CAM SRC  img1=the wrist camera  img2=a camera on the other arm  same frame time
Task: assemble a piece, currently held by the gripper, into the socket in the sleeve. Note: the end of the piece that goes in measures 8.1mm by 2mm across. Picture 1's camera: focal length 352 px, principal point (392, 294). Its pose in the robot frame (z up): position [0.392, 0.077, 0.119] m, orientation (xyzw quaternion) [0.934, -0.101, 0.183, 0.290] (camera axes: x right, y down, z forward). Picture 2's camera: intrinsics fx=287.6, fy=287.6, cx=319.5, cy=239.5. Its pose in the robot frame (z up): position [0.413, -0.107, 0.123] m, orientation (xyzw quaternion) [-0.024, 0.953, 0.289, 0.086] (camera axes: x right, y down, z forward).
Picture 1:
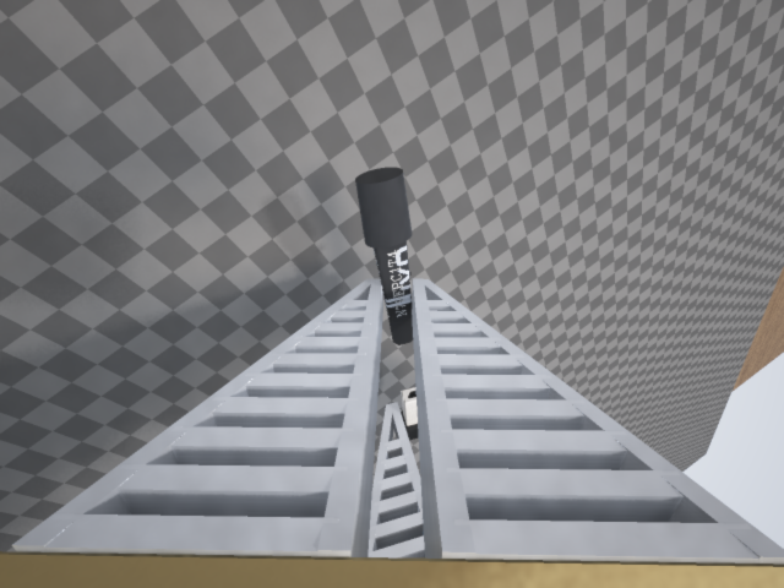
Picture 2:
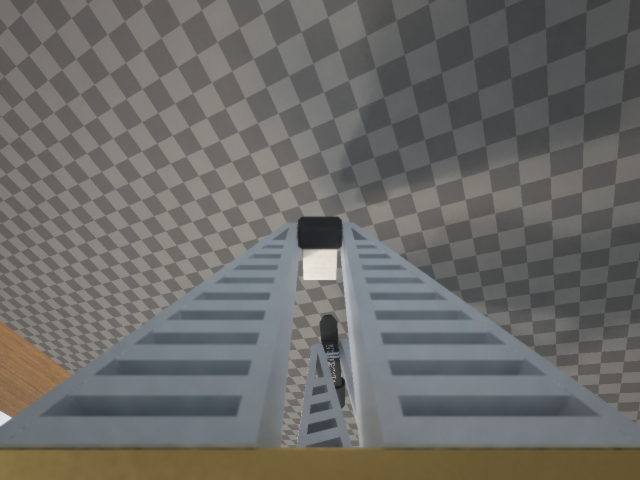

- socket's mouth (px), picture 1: (418, 392)
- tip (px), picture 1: (404, 342)
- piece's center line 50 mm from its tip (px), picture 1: (385, 218)
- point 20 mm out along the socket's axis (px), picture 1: (417, 357)
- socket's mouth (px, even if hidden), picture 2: (319, 275)
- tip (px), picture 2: (327, 315)
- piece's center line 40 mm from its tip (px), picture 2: (332, 376)
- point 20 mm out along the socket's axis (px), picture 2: (319, 311)
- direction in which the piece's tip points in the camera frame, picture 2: [-0.07, -0.89, -0.44]
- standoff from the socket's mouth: 25.4 mm
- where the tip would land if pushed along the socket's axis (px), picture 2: (328, 270)
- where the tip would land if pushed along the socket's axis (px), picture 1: (407, 389)
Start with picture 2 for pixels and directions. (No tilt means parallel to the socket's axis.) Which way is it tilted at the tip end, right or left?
left
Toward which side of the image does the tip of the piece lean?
Left
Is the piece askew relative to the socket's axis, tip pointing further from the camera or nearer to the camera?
further
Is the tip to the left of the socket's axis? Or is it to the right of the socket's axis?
right
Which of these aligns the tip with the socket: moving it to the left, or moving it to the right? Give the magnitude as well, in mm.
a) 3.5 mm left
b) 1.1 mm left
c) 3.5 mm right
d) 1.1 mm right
a
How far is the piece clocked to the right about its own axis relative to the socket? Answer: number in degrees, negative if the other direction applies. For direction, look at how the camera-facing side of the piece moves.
1
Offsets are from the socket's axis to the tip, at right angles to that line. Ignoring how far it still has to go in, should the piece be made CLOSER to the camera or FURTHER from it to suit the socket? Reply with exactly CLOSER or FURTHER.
CLOSER
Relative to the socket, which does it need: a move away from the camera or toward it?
toward
